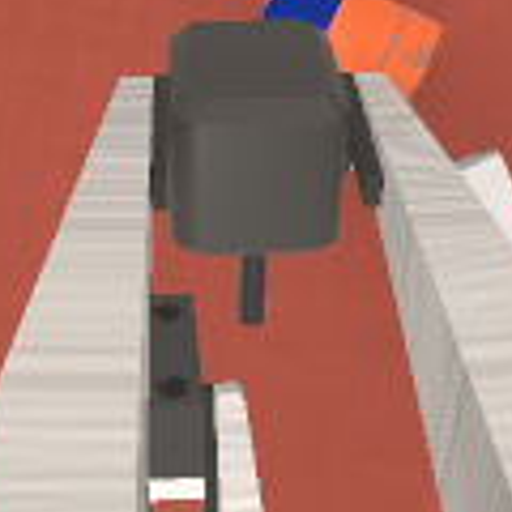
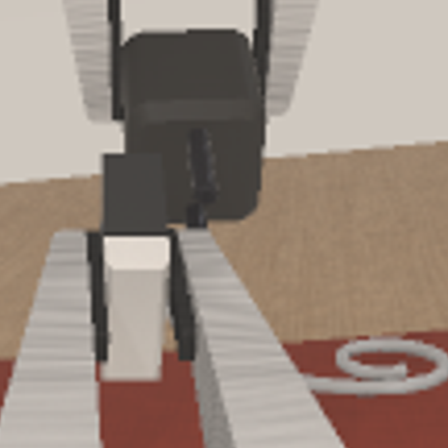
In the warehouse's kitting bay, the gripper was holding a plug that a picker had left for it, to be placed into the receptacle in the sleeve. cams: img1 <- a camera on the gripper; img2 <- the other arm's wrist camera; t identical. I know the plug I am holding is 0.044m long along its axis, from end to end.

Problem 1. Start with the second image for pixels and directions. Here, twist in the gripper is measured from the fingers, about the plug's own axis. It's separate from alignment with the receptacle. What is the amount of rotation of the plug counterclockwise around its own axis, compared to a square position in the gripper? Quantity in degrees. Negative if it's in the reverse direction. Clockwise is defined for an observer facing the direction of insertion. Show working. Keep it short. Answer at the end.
Across its tip, its midline runs from (192, 236) to (215, 236)
Square in the fingers, that would run from (192, 236) to (215, 236)
So it's rolled about 0°
Answer: 0
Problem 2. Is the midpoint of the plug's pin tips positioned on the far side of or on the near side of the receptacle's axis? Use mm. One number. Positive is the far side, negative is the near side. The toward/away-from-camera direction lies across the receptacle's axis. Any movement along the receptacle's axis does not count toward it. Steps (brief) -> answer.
The second image: tip at (203, 236), receptacle at (128, 217)
The first image: tip at (248, 285), receptacle at (170, 347)
Let g be the gap along the axis, d the offset away from the second image's camera, and s the offset to the right in the second image
s ≈ 12.7 mm
In the second image it looks -4.0 mm out along the axis: 0.7 g - 0.71 d + 0.04 s = -4.0
In the first image it looks 10.4 mm out along the axis: 0.74 g + 0.66 d - 0.06 s = 10.4
Solving: g = 5.0 mm, d = 11.3 mm
Answer: 11.3
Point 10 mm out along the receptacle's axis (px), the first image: (169, 301)
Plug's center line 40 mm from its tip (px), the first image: (254, 80)
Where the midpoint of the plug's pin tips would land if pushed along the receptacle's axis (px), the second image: (206, 256)
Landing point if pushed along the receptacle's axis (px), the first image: (247, 307)
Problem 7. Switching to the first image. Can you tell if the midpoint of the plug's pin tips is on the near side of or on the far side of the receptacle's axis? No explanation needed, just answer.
Far side
